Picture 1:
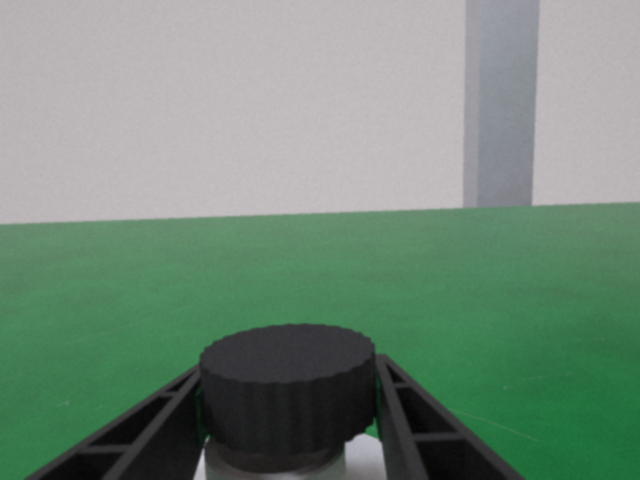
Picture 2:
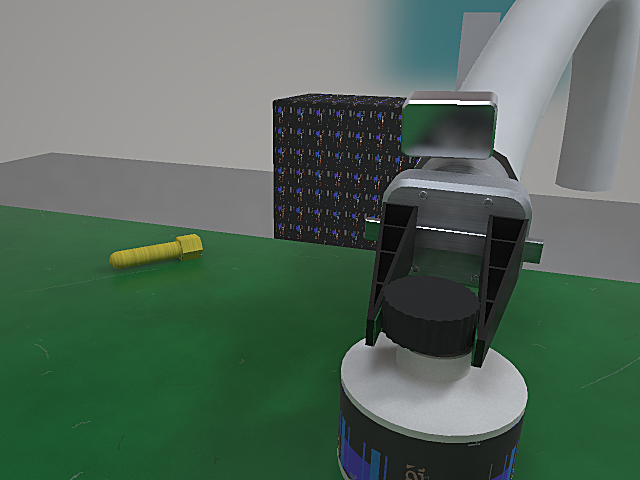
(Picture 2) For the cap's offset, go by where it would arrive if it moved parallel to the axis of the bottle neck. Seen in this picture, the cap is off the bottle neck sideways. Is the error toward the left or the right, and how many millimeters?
Toward the left, 4 mm

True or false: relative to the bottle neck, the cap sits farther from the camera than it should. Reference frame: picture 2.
False

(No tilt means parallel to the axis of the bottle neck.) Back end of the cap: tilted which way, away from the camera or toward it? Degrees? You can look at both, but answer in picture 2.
Toward the camera, 3°

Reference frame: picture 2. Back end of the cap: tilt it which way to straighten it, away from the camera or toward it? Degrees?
Away from the camera, 3°

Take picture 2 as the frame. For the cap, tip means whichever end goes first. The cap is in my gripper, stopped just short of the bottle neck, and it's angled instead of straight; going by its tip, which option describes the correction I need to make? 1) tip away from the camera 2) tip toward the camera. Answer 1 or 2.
2
